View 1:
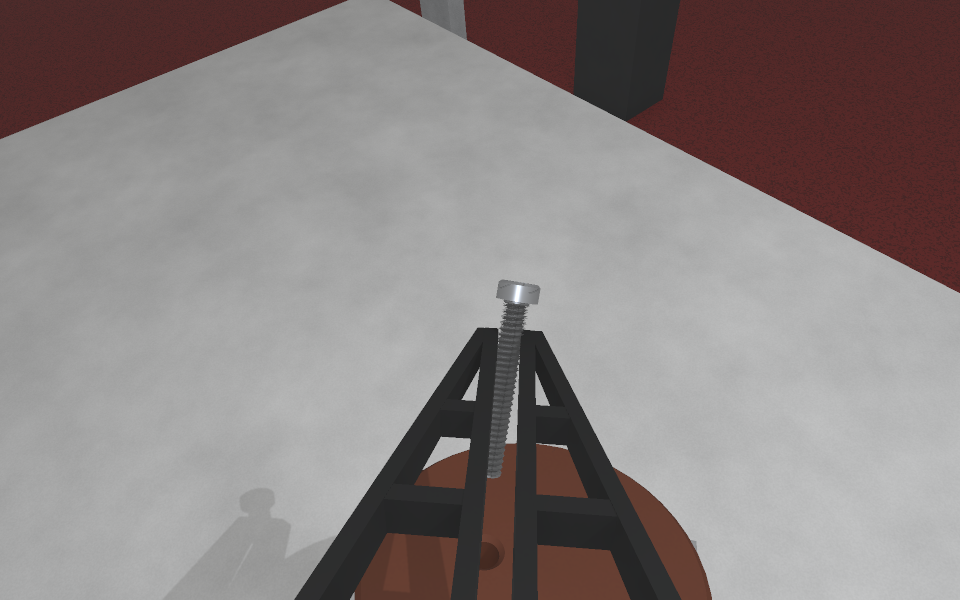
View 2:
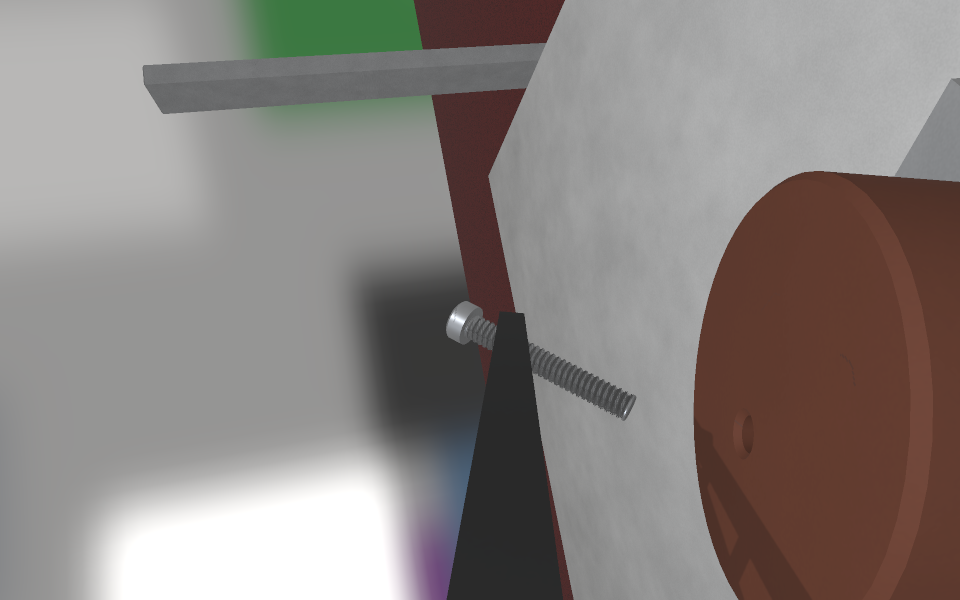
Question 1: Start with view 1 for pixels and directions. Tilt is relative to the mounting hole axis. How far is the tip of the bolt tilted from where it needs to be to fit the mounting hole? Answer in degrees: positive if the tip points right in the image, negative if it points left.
-7°
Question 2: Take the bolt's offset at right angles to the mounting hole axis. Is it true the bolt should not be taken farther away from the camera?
Yes
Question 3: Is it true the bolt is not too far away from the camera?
No
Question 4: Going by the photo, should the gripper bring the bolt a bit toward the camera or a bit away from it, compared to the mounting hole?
A bit toward the camera, 4.3 mm.
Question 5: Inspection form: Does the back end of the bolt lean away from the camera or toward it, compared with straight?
The back end leans 28° away from the camera.
